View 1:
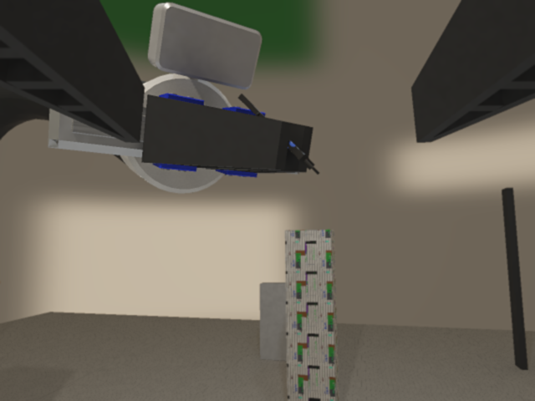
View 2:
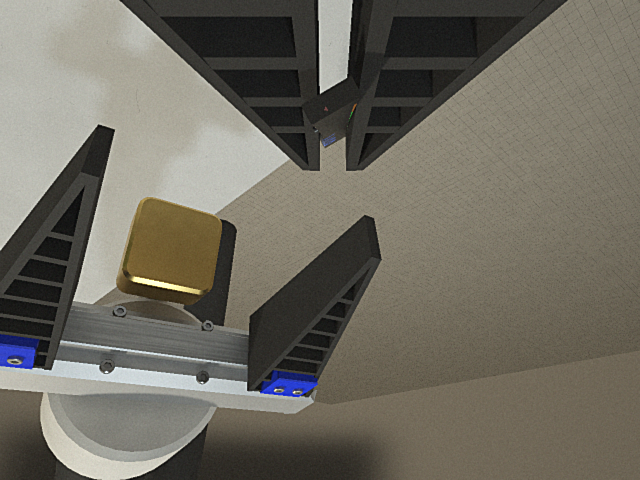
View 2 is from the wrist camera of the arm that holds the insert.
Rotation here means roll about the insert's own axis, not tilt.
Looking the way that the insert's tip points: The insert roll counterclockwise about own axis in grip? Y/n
Yes

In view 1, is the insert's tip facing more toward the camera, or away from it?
Toward

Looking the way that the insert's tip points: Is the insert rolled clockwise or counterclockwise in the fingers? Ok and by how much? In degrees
Counterclockwise, 29.2°

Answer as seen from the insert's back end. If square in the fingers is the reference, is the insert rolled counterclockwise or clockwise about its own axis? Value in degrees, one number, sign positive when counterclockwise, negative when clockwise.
29.2
